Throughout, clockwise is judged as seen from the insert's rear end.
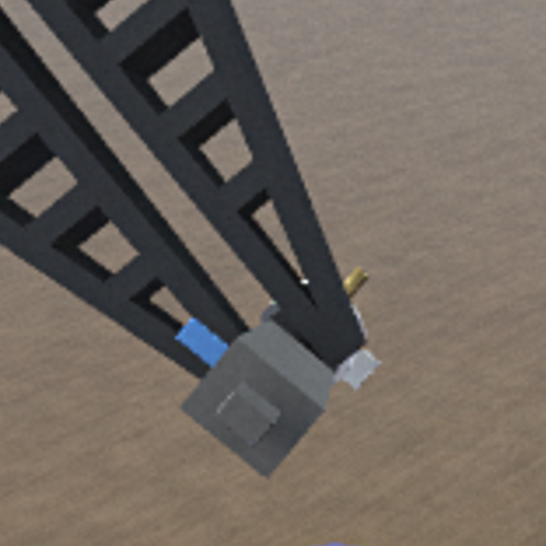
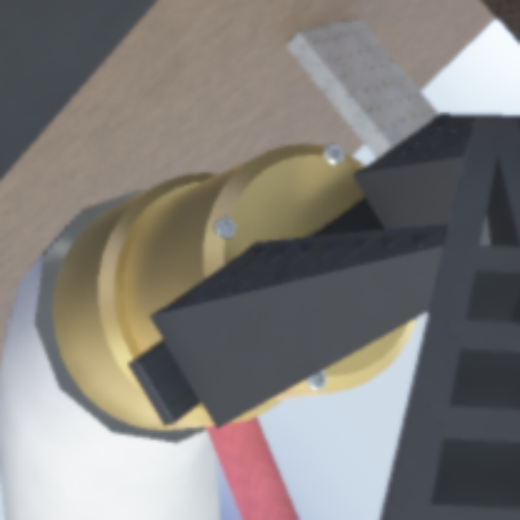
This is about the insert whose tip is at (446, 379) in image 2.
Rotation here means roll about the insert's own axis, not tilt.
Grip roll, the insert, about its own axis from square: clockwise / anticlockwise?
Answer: clockwise
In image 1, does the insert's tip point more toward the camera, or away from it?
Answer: toward
